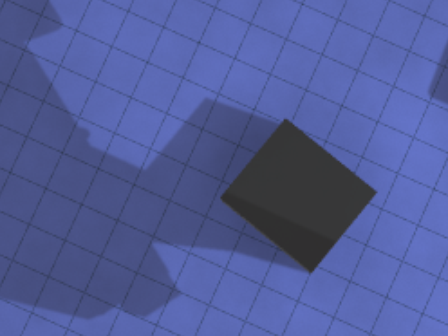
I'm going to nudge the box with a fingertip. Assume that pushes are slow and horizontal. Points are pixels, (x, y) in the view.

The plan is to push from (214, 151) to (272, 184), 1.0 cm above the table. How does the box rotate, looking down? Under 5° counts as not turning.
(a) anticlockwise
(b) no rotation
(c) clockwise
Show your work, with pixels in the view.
In the view, it goes mostly right.
The center of mass is at (298, 197).
The push's line passes through the center of mass.
Pushing right, through the center of mass, slides it with almost no turn.
Answer: b
